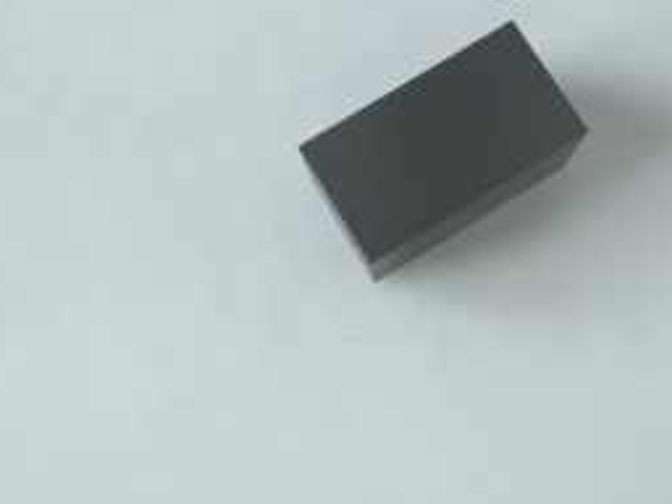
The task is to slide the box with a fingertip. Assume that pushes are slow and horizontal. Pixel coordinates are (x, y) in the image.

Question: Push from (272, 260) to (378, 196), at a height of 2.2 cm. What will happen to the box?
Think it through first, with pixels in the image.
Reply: In the image, it goes mostly right.
The center of mass is at (440, 157).
The push's line passes through the center of mass.
Pushing right, through the center of mass, slides it with almost no turn.
Answer: It slides along with almost no turn.
